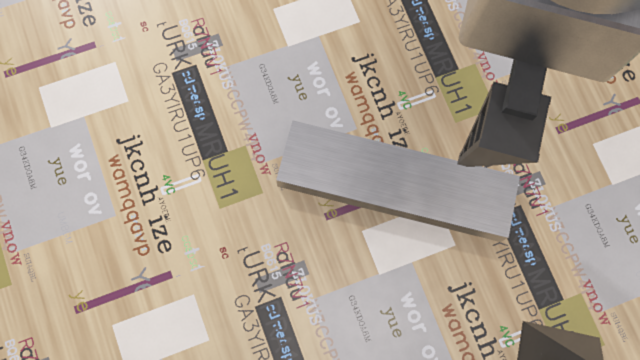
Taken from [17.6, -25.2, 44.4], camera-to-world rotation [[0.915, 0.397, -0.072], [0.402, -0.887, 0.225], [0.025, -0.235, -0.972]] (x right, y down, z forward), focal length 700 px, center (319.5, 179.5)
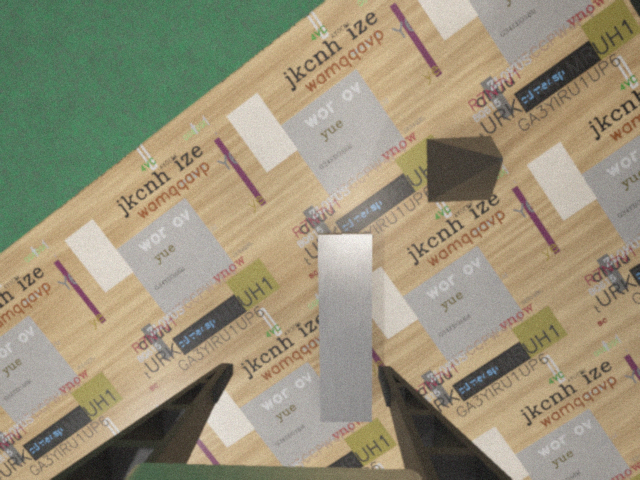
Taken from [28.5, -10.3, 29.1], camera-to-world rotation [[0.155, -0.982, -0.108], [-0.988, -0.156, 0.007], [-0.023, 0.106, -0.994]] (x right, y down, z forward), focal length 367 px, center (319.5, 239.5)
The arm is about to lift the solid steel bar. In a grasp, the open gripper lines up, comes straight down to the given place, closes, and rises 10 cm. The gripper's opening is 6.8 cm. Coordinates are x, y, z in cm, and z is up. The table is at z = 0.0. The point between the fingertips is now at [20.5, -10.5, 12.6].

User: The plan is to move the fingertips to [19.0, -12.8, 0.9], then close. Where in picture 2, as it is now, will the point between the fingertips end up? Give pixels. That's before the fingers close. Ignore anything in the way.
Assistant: [340, 325]

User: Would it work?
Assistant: Yes

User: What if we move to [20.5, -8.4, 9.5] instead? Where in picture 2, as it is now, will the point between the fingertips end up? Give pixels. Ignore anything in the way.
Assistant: [272, 338]

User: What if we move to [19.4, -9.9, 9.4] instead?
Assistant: [296, 361]

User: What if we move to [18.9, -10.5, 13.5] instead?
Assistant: [298, 412]

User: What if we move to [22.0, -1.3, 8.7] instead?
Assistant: [154, 289]

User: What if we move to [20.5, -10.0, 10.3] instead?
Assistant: [299, 348]

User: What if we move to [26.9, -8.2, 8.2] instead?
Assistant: [286, 223]

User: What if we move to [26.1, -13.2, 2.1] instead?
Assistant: [361, 240]

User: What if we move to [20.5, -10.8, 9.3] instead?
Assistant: [314, 343]
